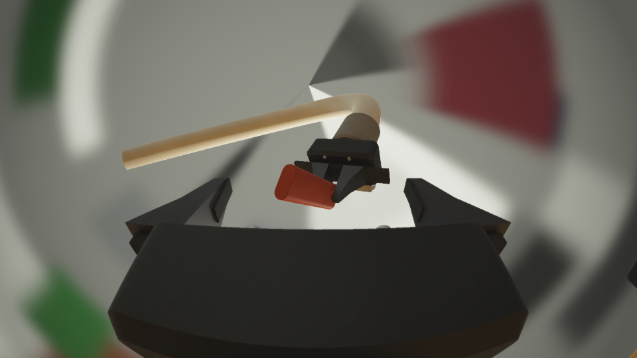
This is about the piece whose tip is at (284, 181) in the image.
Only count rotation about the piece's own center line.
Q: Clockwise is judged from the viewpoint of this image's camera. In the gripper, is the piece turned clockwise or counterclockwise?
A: clockwise
